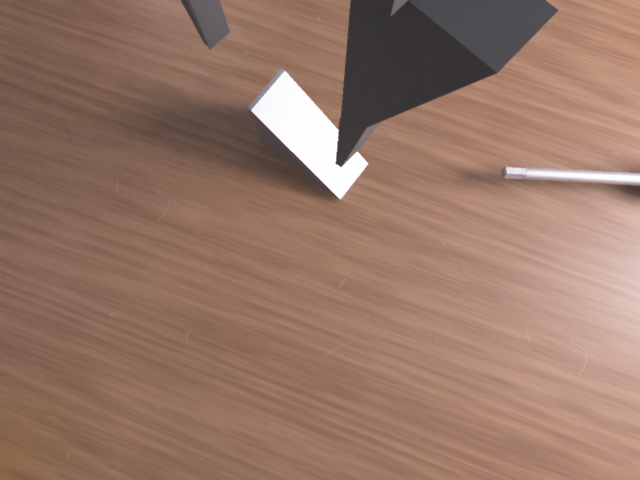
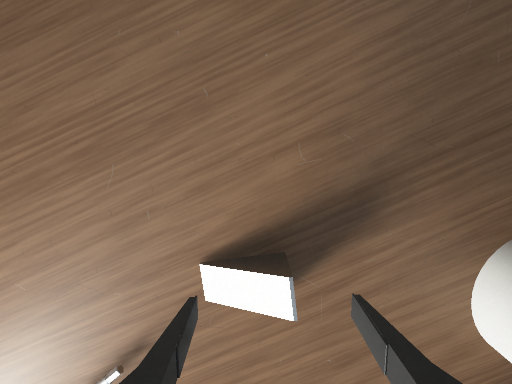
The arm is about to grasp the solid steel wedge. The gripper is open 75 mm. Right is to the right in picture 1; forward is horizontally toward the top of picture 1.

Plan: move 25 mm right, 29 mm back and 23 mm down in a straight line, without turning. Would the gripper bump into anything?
Yes
